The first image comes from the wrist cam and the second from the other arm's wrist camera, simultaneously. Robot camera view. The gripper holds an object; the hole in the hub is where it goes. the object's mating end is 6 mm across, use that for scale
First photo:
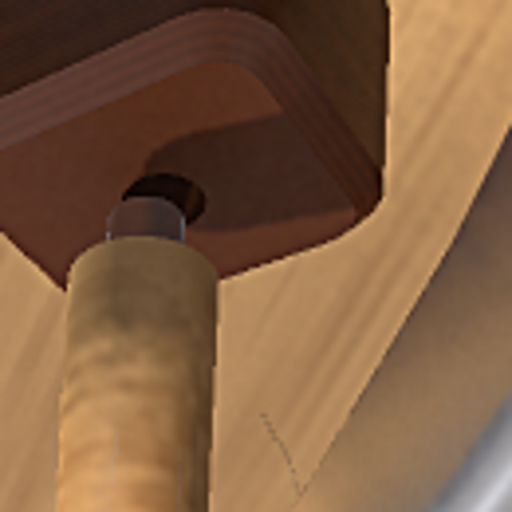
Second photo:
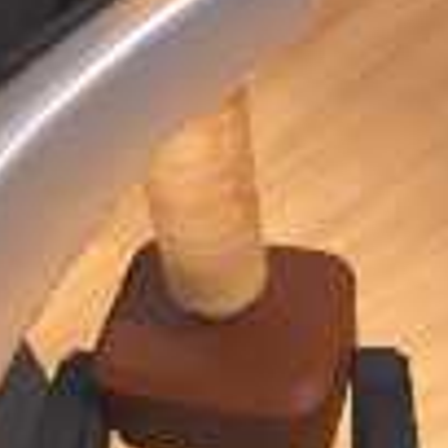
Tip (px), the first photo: (146, 220)
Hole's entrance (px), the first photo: (164, 202)
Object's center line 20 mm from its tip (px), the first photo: (134, 470)
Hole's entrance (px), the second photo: (220, 305)
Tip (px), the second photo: (222, 303)
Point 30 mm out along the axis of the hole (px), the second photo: (186, 114)
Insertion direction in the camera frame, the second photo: [0.02, 0.55, 0.83]
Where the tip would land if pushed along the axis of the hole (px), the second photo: (223, 313)
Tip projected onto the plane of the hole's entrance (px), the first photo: (147, 197)
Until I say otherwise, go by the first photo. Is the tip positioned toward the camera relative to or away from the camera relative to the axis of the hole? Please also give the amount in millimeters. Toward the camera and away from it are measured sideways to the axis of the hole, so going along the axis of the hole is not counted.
Toward, 1 mm
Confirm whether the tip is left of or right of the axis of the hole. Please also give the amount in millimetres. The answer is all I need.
Left, 1 mm
